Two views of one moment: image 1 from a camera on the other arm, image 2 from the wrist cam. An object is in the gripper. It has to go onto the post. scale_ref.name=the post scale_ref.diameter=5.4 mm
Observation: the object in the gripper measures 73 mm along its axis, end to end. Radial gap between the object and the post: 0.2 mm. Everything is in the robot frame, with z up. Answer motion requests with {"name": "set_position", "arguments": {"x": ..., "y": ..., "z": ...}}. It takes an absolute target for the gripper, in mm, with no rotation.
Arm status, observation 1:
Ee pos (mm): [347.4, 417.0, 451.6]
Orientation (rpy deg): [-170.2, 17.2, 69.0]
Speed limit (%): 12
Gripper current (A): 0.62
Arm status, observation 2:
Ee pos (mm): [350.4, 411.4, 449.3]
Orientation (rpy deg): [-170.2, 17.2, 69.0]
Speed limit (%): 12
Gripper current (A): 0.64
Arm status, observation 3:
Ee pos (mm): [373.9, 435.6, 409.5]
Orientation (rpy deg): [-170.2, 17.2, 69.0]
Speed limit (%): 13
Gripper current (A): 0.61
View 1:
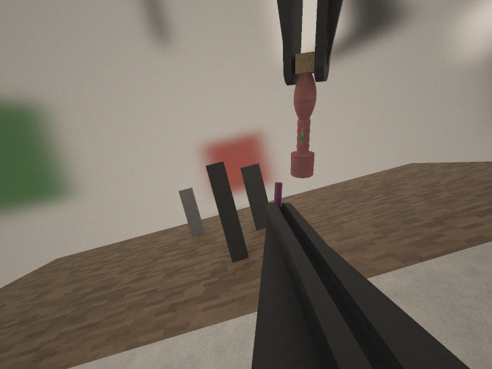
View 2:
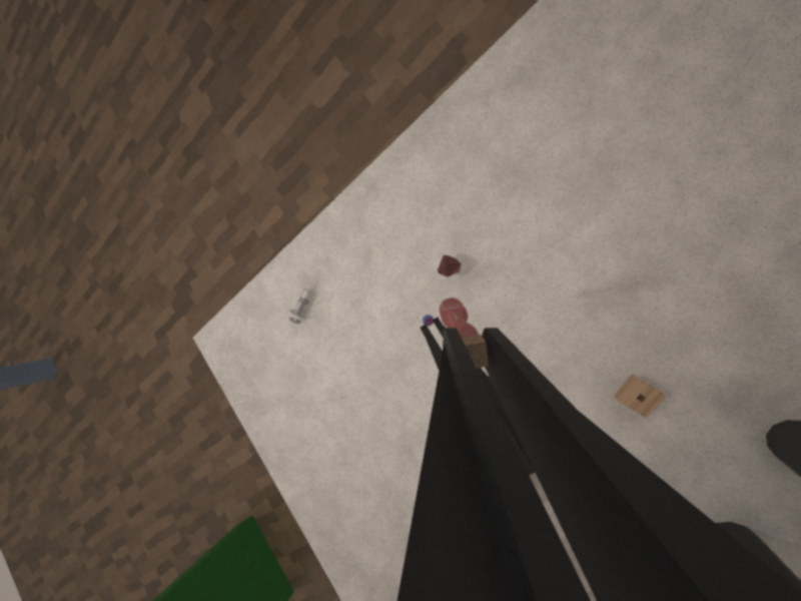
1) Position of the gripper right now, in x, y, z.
[373.9, 435.6, 409.5]

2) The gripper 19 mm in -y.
{"name": "set_position", "arguments": {"x": 373.9, "y": 416.6, "z": 409.5}}

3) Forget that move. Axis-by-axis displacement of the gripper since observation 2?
[23.5, 24.2, -39.8]
